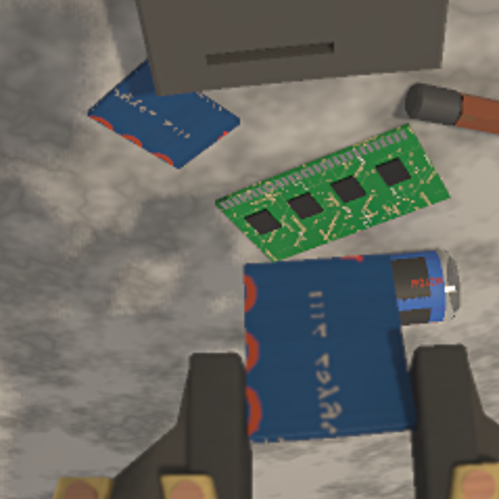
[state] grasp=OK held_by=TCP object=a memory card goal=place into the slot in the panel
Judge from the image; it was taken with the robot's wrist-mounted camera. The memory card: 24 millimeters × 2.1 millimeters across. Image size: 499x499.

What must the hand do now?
Tilt the memory card's back end 5° farther from the camera, pivoting on its leading end. Shift the memory card 3.9 mm left and 6.9 mm closer to the camera. Then slide it straight in.

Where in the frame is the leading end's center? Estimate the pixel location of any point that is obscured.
(316, 261)

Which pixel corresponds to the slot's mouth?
(270, 53)

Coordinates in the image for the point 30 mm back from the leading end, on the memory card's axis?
(332, 423)

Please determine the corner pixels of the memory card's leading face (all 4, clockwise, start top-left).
(243, 263), (389, 252), (388, 260), (244, 271)

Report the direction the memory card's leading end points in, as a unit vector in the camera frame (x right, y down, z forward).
[-0.11, -0.75, 0.65]

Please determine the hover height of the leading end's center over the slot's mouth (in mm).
44.3 mm

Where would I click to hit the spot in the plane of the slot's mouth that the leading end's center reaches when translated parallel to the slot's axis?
(293, 77)

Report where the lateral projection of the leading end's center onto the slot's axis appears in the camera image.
(289, 240)
